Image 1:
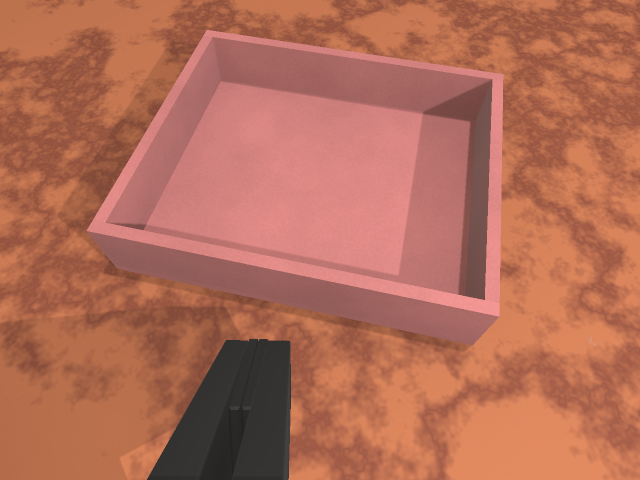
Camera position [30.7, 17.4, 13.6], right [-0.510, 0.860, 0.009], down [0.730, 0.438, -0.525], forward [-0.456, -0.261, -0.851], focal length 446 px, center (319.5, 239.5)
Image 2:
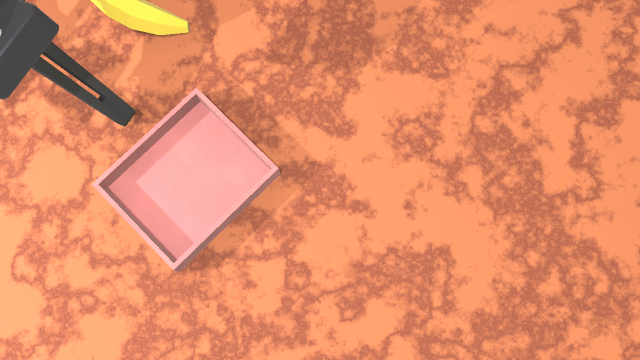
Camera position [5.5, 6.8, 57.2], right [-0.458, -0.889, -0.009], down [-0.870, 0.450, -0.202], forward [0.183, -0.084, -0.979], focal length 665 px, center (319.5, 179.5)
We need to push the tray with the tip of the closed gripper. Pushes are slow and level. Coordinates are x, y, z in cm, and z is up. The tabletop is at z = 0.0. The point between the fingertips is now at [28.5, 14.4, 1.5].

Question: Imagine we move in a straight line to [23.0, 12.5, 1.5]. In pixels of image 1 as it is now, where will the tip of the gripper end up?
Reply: [308, 199]

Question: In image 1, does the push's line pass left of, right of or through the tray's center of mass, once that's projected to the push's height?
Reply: Through it

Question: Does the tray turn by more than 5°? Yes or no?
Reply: No
